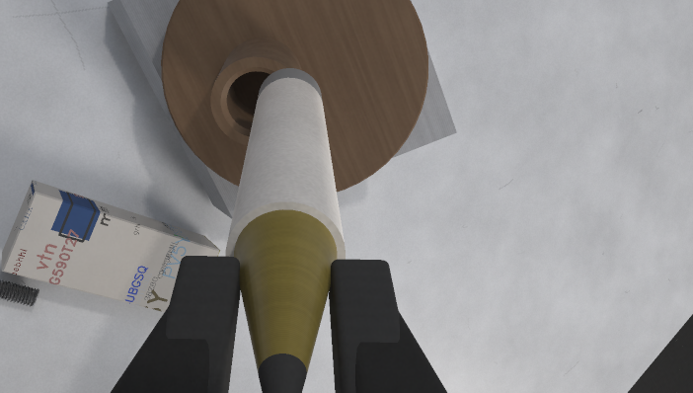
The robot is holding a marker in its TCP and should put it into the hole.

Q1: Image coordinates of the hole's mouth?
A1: [257, 103]

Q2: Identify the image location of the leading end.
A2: [290, 98]

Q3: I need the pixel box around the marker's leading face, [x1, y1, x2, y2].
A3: [261, 70, 318, 125]

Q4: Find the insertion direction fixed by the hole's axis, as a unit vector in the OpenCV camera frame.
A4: [-0.02, -0.36, 0.93]

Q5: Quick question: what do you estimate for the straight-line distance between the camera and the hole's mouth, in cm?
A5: 19.9 cm

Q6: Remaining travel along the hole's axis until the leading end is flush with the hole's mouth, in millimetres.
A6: 11.3 mm

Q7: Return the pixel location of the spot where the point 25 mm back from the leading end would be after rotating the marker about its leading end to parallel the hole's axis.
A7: [289, 123]

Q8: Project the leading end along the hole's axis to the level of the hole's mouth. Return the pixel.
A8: [290, 89]

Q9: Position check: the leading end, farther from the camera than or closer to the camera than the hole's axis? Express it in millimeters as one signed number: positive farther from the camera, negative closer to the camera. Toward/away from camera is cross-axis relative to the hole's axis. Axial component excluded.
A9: -5.9
